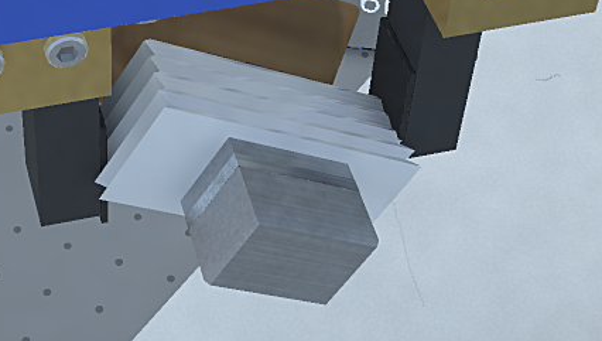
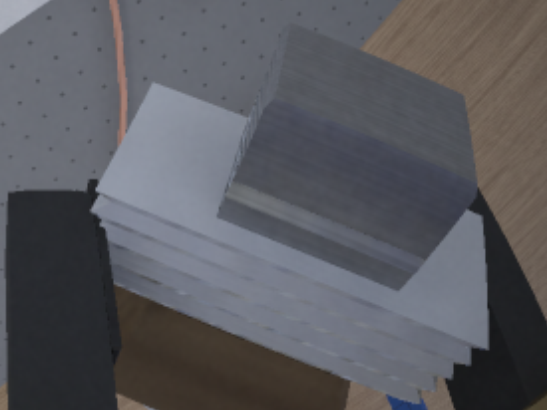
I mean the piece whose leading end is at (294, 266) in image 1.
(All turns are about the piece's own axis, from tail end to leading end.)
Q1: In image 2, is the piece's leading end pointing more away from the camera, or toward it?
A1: toward
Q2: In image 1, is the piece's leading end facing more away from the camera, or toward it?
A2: toward
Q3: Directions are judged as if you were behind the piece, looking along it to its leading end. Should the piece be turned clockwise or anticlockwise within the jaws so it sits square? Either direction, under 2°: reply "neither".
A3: clockwise
